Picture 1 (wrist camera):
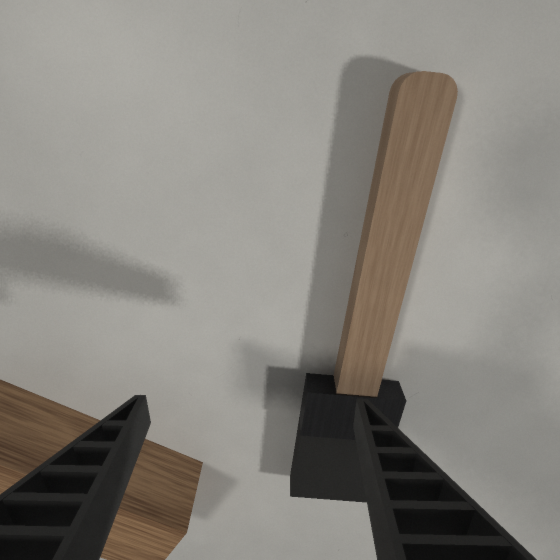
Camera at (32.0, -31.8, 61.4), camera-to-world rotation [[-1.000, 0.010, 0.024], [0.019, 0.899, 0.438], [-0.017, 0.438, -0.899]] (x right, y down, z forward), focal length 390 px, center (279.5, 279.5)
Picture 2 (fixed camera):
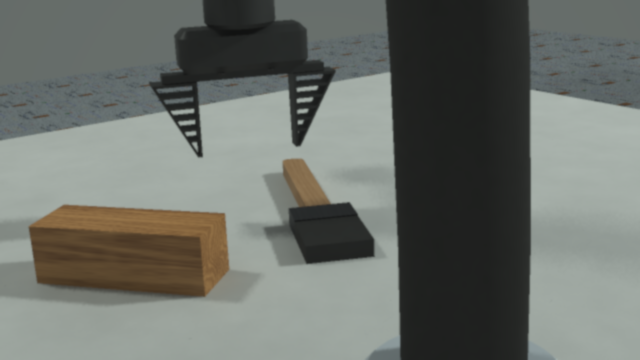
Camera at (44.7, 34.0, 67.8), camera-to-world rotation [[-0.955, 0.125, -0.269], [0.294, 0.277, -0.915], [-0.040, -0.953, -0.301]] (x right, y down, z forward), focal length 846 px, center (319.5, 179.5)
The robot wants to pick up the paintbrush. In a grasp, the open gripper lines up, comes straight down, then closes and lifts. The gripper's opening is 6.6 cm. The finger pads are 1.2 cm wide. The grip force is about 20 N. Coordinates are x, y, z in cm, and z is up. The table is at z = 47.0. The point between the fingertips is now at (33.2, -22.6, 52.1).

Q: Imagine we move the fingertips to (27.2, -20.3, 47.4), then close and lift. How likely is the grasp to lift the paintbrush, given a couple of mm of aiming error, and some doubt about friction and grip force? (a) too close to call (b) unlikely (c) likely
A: a
